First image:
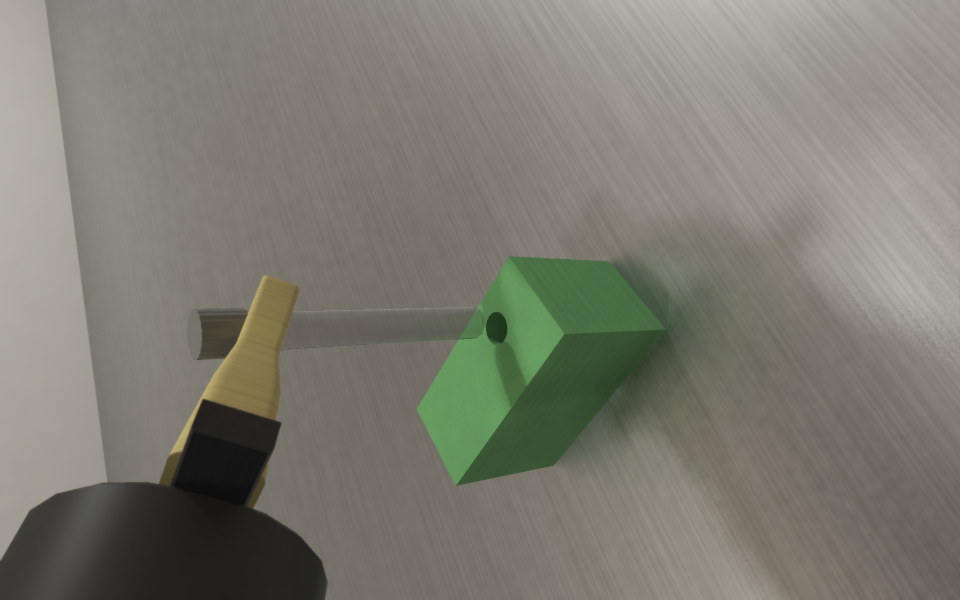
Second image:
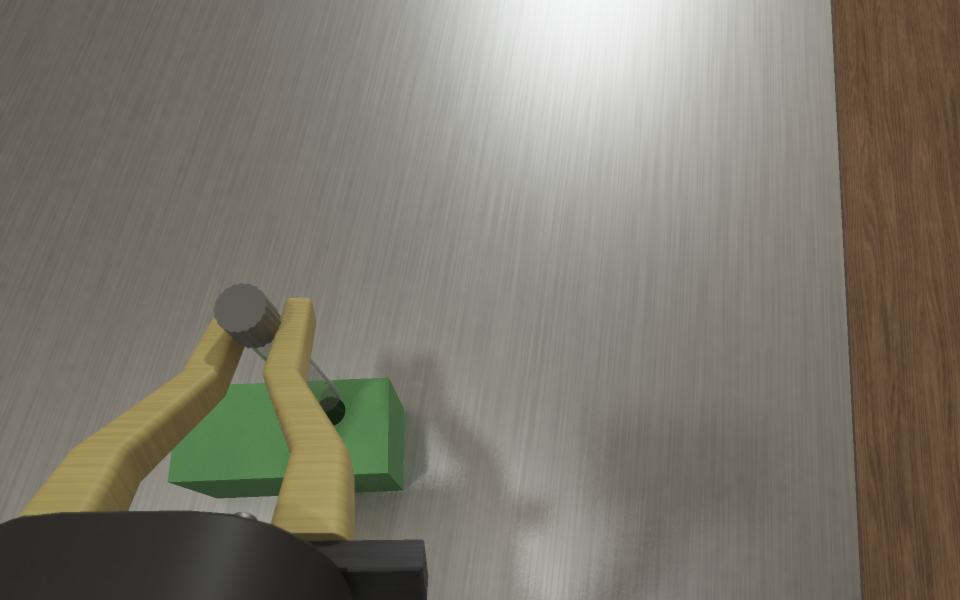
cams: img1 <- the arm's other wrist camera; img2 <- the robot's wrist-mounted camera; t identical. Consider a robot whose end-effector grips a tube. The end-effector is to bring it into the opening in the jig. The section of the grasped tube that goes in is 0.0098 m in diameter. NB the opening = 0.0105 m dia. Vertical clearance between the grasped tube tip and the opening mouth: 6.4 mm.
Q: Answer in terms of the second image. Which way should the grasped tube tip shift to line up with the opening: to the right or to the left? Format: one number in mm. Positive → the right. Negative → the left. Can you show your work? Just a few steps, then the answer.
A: Leading end at (325, 398), opening at (330, 411)
Gap along the axis ≈ 6.4 mm
Pushed straight in, it lands at (329, 403)
Its miss has a component of 1.1 px to the left
Scale that way ≈ 2.86 px/mm
Offset = 1.1 / 2.86 = 0.4 mm
Final answer: 0.4
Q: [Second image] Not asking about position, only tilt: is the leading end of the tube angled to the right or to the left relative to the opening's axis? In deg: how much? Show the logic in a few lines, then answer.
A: Leading end at (325, 398)
50 mm back along its center line: (283, 353)
If it were straight, that would be at (286, 353)
The difference has a component of 3.1 px to the left
At about 3.62 px/mm, that's 3.1 / 3.62 = 0.9 mm
Its tail end leans asin(0.9 / 50) = 1° that way, so its leading end points to the right
Final answer: 1° right
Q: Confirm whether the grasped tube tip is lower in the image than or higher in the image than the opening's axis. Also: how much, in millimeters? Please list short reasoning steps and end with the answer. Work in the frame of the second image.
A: Leading end at (325, 398), opening at (330, 411)
Gap along the axis ≈ 6.4 mm
Pushed straight in, it lands at (329, 403)
Its miss has a component of 8.4 px toward the top of the picture
Scale that way ≈ 2.83 px/mm
Offset = 8.4 / 2.83 = 3.0 mm
Final answer: 3.0 mm higher
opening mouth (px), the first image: (496, 328)
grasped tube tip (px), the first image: (475, 322)
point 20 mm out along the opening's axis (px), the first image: (444, 330)
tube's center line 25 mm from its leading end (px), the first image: (407, 325)
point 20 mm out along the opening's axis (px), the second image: (317, 396)
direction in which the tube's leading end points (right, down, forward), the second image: [0.03, 0.38, 0.93]
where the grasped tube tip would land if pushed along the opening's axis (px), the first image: (491, 322)
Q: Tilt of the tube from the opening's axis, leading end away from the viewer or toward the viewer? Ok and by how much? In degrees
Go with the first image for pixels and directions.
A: 1° toward
